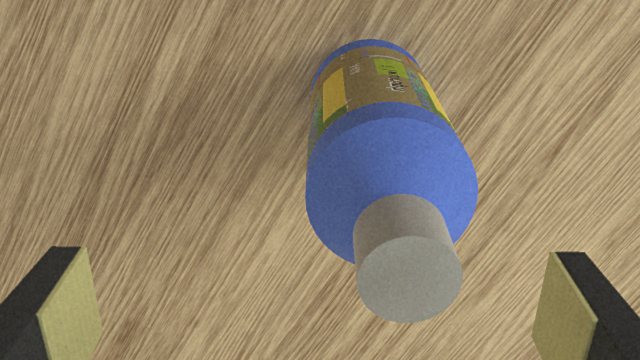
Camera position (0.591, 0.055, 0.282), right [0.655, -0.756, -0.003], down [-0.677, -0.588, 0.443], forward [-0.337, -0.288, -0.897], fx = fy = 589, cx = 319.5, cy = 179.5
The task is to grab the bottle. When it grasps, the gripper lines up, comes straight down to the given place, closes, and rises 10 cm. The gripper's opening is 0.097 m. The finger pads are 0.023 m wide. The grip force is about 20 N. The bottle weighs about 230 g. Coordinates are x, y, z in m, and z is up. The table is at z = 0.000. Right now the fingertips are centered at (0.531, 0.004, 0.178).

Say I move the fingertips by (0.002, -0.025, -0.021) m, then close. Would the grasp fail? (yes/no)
yes

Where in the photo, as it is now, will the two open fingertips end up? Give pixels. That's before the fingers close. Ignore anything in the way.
(207, 289) and (579, 293)

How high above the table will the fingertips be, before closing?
0.157 m

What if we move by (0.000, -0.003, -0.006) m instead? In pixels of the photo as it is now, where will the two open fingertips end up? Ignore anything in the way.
(115, 281) and (539, 285)

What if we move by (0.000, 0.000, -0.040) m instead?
(144, 203) and (492, 207)

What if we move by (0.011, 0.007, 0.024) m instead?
(46, 319) and (609, 325)

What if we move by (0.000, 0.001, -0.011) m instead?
(106, 260) and (521, 265)
